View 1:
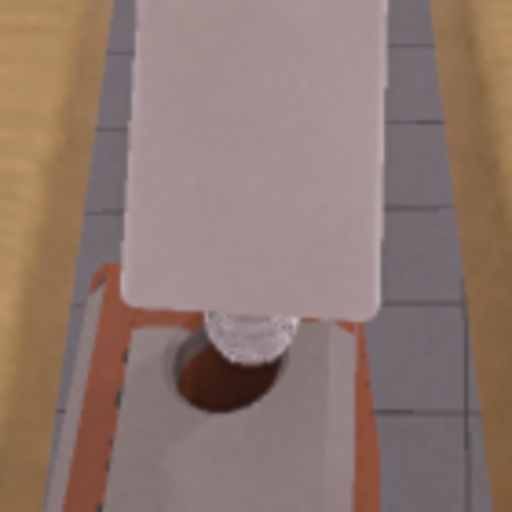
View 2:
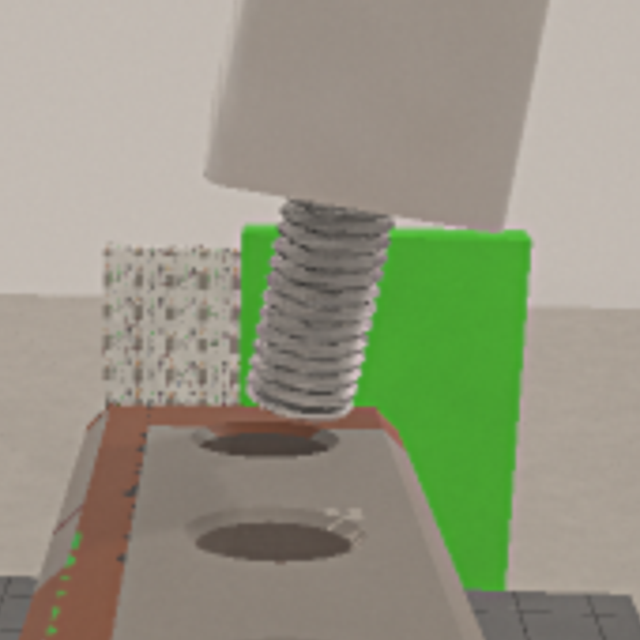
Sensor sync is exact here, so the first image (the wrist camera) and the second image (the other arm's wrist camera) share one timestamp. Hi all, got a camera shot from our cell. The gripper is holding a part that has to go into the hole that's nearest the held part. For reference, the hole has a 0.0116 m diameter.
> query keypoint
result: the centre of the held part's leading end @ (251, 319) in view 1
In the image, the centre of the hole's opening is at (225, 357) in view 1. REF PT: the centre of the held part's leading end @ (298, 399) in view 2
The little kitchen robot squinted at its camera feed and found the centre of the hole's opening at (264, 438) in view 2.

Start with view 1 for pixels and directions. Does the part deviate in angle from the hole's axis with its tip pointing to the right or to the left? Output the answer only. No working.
left
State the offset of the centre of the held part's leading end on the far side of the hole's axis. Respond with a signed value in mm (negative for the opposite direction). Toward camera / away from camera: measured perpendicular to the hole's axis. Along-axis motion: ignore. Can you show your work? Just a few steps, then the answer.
View 1: tip at (251, 319), hole at (225, 357)
View 2: tip at (298, 399), hole at (264, 438)
Let g be the gap along the axis, d the offset away from view 1's camera, and s the offset to the right in view 1
s ≈ 3.3 mm
In view 1 it looks 2.9 mm out along the axis: 0.67 g + 0.74 d - 0.01 s = 2.9
In view 2 it looks 3.6 mm out along the axis: 0.97 g + 0.24 d + 0.06 s = 3.6
Solving: g = 3.3 mm, d = 1.0 mm
=> 1.0
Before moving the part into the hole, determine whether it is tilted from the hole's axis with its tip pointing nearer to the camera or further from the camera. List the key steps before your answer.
Tip at (251, 319)
30 mm back along its center line: (258, 144)
If it were straight, that would be at (215, 89)
The difference has a component of 54.2 px nearer to the camera
At about 7.37 px/mm, that's 54.2 / 7.37 = 7.4 mm
Its back end leans asin(7.4 / 30) = 14° that way, so its tip points further from the camera
=> further
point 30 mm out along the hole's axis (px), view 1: (188, 129)
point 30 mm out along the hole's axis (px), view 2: (272, 95)
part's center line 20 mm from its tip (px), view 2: (343, 188)
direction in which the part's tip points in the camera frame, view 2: [-0.17, 0.88, 0.45]
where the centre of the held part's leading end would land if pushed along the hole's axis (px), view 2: (297, 434)
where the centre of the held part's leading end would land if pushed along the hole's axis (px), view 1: (255, 342)
